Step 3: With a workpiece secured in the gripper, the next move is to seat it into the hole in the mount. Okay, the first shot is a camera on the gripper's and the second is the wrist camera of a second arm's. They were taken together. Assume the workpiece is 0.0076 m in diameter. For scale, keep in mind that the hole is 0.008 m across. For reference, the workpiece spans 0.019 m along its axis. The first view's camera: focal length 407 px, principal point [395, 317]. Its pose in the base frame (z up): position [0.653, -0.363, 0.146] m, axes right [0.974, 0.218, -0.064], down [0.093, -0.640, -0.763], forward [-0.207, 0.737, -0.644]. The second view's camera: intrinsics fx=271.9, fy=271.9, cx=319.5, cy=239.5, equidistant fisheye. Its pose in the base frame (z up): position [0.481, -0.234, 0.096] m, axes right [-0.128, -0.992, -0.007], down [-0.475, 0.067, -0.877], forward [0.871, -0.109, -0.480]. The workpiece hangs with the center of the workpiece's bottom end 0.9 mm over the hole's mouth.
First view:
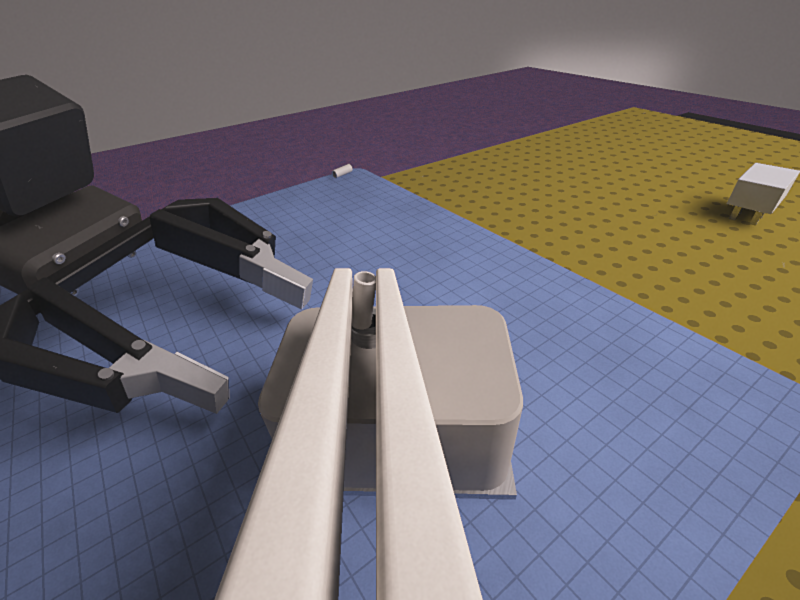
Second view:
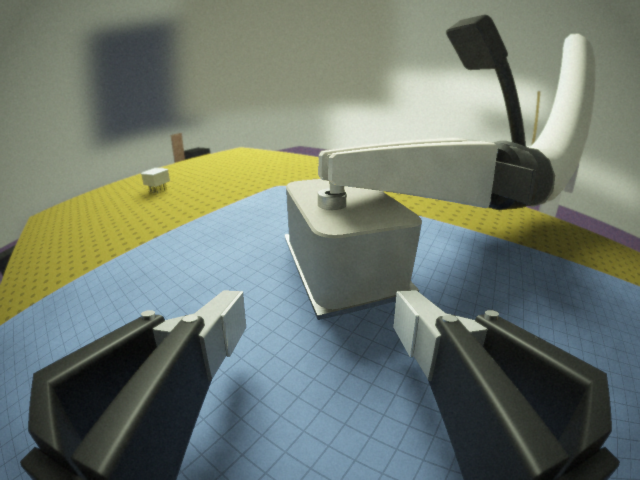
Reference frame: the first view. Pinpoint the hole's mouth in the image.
[369, 320]
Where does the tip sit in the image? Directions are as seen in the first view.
[360, 322]
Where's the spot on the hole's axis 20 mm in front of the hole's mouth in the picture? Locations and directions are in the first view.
[363, 274]
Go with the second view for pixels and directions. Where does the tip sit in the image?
[337, 192]
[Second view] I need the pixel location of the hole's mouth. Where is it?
[332, 192]
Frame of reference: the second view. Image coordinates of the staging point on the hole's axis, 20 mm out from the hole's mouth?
[332, 154]
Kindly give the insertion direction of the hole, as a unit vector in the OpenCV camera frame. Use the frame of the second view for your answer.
[0.01, 0.88, 0.48]
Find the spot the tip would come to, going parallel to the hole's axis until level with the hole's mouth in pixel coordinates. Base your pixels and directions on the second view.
[337, 194]
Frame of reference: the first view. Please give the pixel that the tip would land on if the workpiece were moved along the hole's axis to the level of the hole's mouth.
[360, 324]
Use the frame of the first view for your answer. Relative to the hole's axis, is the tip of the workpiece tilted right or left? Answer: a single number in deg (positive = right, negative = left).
-11.6
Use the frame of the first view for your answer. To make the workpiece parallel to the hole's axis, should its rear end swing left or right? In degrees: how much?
11.6 deg left
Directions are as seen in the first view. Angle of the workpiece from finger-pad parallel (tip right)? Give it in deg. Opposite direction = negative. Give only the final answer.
-6.1
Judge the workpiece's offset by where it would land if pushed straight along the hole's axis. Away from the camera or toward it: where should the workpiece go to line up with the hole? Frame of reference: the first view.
Away from it
